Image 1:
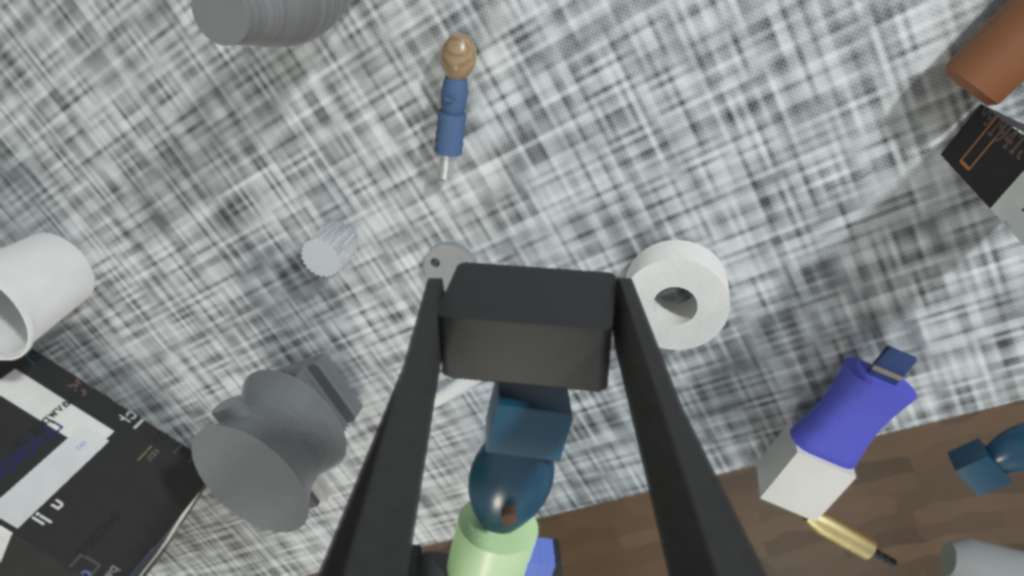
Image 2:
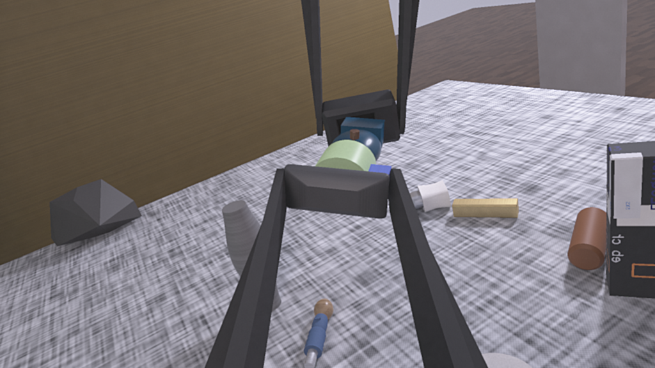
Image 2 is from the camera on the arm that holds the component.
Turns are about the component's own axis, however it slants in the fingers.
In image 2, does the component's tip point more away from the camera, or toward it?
away
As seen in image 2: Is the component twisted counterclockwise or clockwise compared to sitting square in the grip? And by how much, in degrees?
0°
